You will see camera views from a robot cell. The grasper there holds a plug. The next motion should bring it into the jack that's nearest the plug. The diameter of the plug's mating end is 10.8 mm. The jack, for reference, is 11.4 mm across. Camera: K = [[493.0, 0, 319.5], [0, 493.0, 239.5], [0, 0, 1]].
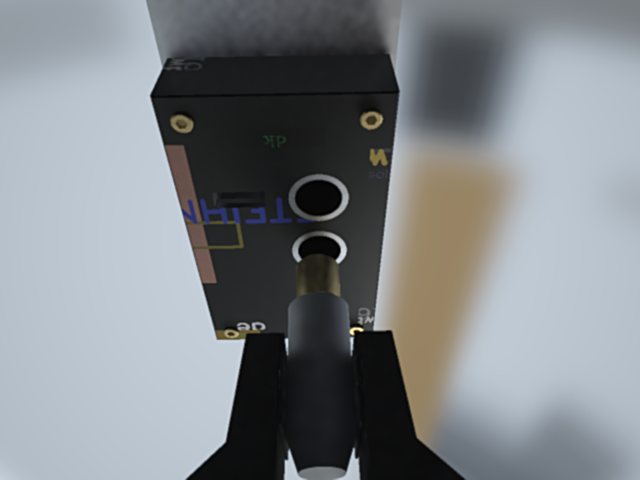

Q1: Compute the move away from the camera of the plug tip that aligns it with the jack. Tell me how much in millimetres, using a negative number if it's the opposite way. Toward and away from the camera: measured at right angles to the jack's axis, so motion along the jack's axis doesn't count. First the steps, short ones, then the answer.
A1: Tip at (317, 262), jack at (319, 250)
Gap along the axis ≈ 3.8 mm
Pushed straight in, it lands at (317, 252)
Its miss has a component of 1.4 px farther from the camera
Scale that way ≈ 2.65 px/mm
Offset = 1.4 / 2.65 = 0.5 mm
So: -0.5
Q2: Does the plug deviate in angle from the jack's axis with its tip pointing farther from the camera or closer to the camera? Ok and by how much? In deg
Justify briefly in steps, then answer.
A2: If it were straight, the plug would be seen about 47° from end-on
It's seen about 52° from end-on
Its rear end leans 52 - 47 = 5° farther from the camera, so its tip points closer to the camera
So: 5 degrees closer
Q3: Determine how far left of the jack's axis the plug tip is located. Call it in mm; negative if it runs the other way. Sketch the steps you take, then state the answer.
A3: Tip at (317, 262), jack at (319, 250)
Gap along the axis ≈ 3.8 mm
Pushed straight in, it lands at (317, 252)
Its miss has a component of 2.1 px left
Scale that way ≈ 3.81 px/mm
Offset = 2.1 / 3.81 = 0.6 mm
So: 0.6
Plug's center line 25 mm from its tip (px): (319, 351)
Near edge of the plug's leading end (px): (317, 253)
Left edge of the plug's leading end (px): (302, 263)
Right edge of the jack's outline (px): (341, 250)
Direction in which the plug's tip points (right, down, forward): [-0.02, -0.76, 0.65]
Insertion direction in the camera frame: [-0.02, -0.70, 0.71]
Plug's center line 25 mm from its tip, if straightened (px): (319, 345)
